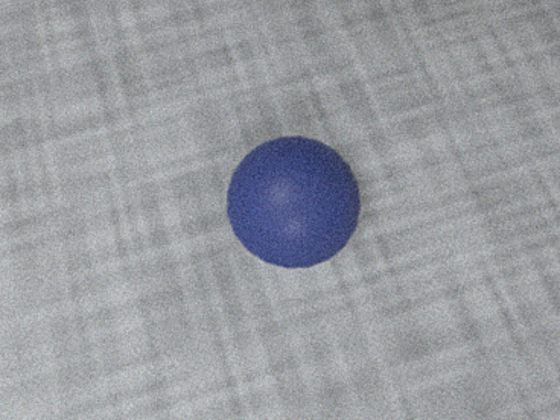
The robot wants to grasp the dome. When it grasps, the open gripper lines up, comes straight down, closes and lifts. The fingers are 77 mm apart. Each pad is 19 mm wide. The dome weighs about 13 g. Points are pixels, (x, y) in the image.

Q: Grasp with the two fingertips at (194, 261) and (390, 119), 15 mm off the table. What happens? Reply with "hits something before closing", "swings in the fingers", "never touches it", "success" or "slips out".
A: slips out
